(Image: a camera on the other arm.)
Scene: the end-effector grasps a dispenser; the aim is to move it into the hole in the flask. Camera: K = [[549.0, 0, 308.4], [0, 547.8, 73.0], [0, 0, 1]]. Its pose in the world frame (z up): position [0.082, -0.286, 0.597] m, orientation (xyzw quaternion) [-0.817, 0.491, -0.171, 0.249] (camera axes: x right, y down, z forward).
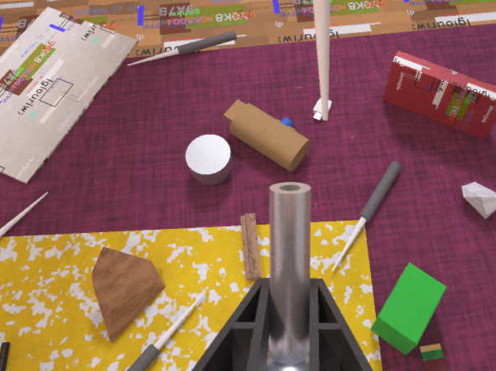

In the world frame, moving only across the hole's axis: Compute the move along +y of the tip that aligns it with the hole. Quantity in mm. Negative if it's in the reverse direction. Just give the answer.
+22
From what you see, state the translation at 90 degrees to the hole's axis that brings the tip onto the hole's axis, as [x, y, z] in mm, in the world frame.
[25.4, 22.0, -39.9]
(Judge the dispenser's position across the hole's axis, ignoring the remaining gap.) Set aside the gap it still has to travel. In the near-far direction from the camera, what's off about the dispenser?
It's too near the camera.
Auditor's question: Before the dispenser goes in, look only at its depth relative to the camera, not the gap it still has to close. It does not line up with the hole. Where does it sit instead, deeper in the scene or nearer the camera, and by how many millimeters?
Nearer the camera, 51 mm
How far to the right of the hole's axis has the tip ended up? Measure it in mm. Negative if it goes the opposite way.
+9
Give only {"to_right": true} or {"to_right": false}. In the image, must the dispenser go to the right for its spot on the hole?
{"to_right": false}
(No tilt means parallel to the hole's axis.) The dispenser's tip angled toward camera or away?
away
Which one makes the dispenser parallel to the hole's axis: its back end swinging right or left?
right
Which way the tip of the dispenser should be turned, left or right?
It should be turned to the left.
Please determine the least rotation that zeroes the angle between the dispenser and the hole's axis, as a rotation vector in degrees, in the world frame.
[-5, 15, -3]
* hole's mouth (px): [290, 187]
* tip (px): [325, 119]
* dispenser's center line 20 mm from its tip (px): [322, 31]
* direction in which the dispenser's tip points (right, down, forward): [0.04, 0.94, 0.34]
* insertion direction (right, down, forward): [-0.01, 1.00, 0.07]
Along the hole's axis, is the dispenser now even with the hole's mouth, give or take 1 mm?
no
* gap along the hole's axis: 30 mm
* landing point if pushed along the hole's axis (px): [324, 253]
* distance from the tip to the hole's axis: 52 mm
